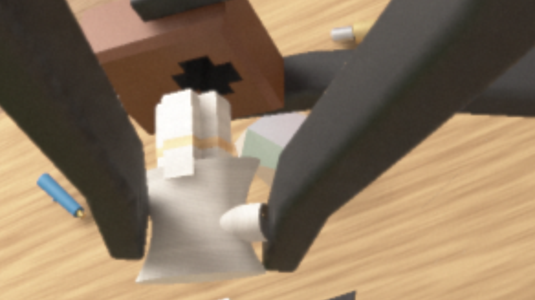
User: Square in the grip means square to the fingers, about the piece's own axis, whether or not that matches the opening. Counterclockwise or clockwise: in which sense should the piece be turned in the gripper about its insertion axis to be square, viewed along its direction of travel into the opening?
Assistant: Clockwise
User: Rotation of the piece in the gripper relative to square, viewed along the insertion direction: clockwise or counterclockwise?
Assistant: Counterclockwise
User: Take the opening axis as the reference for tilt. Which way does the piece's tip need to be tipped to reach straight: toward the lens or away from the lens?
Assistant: Away from the lens, by 13°.
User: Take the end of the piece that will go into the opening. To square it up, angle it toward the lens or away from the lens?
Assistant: Away from the lens
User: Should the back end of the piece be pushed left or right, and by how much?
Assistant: Left, 7°
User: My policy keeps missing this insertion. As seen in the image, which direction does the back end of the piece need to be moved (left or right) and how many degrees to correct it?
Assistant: Left, 7 degrees
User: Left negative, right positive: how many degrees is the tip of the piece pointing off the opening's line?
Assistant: -7°
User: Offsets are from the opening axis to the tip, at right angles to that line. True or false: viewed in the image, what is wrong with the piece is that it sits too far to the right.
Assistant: False
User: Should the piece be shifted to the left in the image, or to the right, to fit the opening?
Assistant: It should be shifted to the right.
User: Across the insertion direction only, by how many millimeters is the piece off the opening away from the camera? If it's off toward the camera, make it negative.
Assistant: -4.5 mm
